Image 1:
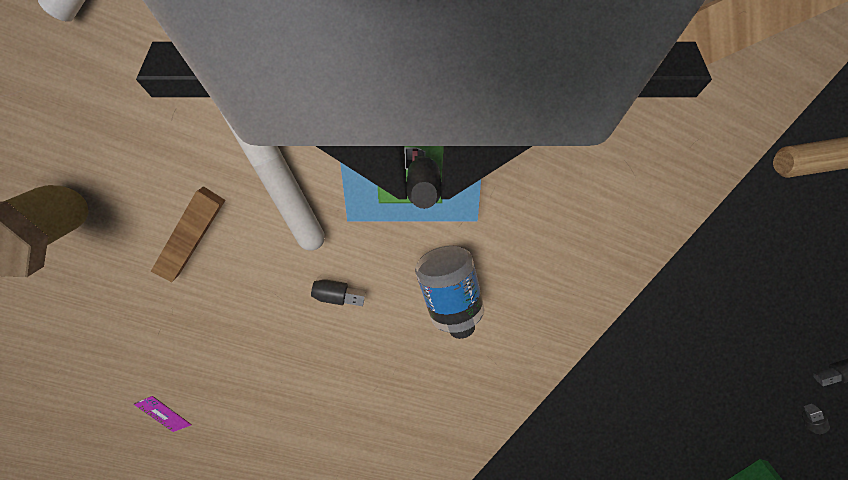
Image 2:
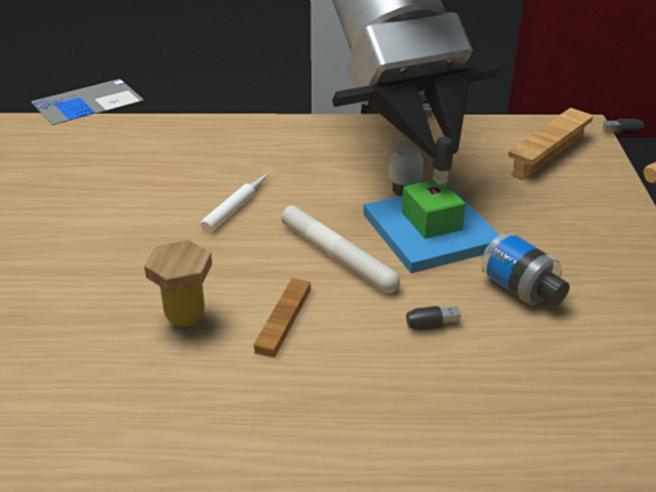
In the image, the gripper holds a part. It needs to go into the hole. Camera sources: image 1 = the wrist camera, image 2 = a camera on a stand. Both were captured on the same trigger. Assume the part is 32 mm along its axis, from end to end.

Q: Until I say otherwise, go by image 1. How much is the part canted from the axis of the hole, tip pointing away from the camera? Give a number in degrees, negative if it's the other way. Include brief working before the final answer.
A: Tip at (423, 165)
30 mm back along its center line: (424, 193)
If it were straight, that would be at (423, 193)
The difference has a component of 0.3 px closer to the camera
At about 2.69 px/mm, that's 0.3 / 2.69 = 0.1 mm
Its back end leans asin(0.1 / 30) = 0° that way
Final answer: 0
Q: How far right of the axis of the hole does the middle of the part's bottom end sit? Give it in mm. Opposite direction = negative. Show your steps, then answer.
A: Tip at (423, 165), hole at (415, 158)
Gap along the axis ≈ 6.7 mm
Pushed straight in, it lands at (423, 160)
Its miss has a component of 8.6 px right
Scale that way ≈ 2.31 px/mm
Offset = 8.6 / 2.31 = 3.7 mm
Final answer: 3.7
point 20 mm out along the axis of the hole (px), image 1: (414, 174)
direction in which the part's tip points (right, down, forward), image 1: [-0.01, -0.50, 0.87]
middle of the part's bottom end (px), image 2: (440, 181)
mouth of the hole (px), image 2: (434, 190)
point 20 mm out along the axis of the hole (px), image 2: (436, 165)
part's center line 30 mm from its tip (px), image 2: (444, 143)
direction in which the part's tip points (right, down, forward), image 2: [-0.01, 0.81, 0.58]
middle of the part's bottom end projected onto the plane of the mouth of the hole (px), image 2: (439, 189)
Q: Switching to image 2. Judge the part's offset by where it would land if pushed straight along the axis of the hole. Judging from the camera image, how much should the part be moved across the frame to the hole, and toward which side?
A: 3.5 mm toward the left
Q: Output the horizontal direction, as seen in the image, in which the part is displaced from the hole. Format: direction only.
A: right
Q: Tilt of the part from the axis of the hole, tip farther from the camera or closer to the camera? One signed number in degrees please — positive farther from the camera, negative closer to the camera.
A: 0
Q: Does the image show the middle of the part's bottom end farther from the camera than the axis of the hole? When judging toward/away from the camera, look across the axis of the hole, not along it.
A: yes
